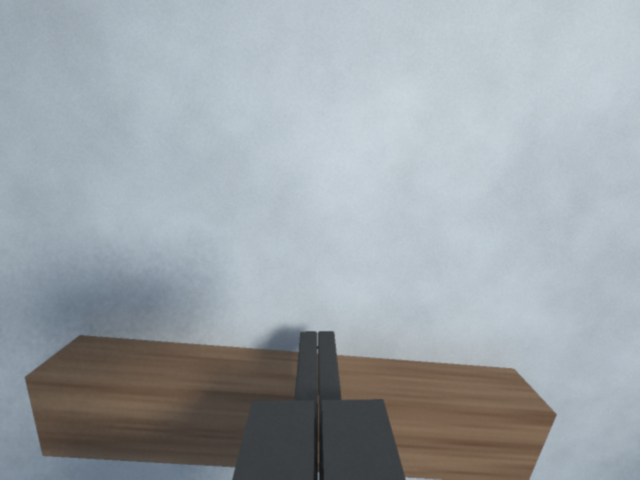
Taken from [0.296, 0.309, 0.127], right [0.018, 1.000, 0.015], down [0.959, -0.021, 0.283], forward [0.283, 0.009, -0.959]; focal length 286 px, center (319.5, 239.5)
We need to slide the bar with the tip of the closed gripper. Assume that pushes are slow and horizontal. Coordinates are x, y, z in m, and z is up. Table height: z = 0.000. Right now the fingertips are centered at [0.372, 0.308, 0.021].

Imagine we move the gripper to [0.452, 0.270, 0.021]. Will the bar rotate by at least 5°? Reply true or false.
true

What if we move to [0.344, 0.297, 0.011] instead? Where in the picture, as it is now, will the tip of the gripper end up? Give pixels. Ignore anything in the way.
[288, 271]

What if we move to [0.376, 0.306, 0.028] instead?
[310, 360]

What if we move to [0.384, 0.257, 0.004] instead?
[214, 342]

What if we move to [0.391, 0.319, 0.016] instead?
[341, 368]
